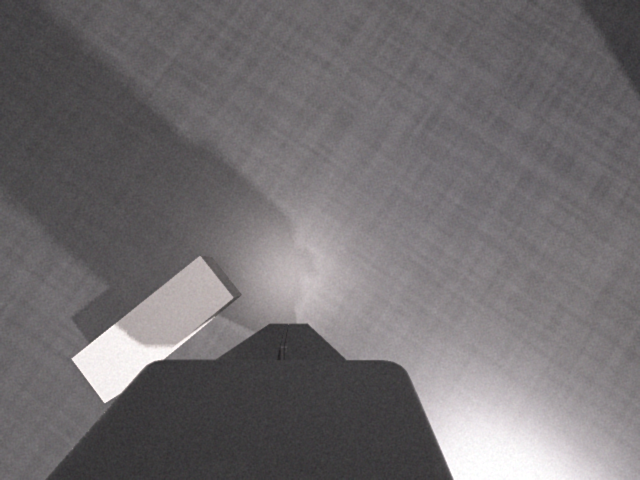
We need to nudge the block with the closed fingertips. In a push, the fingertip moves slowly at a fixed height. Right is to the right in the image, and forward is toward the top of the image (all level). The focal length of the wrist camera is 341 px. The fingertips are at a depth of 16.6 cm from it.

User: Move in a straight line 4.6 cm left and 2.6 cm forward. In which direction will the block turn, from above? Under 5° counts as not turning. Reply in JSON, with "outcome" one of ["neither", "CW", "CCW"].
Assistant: {"outcome": "CCW"}

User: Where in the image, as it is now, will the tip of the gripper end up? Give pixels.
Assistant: [196, 283]
